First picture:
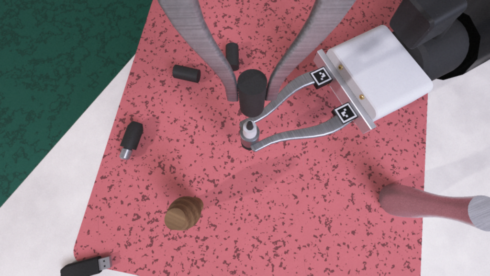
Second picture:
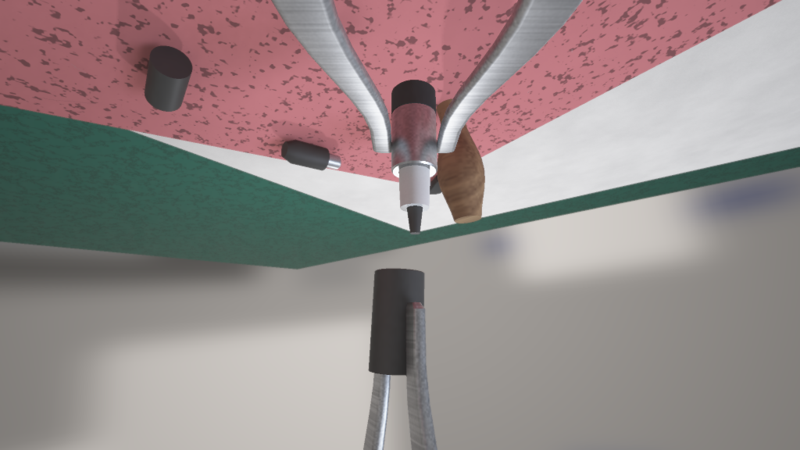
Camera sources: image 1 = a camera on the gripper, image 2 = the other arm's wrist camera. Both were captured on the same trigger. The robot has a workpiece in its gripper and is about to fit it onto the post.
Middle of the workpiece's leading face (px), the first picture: [251, 106]
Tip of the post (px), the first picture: [249, 122]
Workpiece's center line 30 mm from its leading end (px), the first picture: [252, 83]
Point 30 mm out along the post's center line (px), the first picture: [249, 107]
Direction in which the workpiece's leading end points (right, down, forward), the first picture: [0.02, 0.31, 0.95]
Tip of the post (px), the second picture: [415, 233]
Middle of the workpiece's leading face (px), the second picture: [399, 272]
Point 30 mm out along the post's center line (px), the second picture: [416, 317]
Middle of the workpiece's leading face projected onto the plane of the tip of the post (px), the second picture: [399, 230]
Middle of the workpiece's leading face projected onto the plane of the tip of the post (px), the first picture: [251, 114]

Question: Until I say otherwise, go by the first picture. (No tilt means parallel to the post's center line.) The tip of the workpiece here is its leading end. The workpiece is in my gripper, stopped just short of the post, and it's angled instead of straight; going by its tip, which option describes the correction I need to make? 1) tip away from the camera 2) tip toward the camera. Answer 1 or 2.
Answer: 1

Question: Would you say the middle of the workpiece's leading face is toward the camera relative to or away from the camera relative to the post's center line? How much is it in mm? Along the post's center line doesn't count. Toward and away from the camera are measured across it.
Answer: Away, 7.1 mm

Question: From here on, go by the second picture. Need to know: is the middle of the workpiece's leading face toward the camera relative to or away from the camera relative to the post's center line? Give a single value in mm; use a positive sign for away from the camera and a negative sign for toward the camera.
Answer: -4.6

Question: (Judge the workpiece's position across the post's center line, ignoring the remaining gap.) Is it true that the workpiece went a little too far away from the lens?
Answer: No
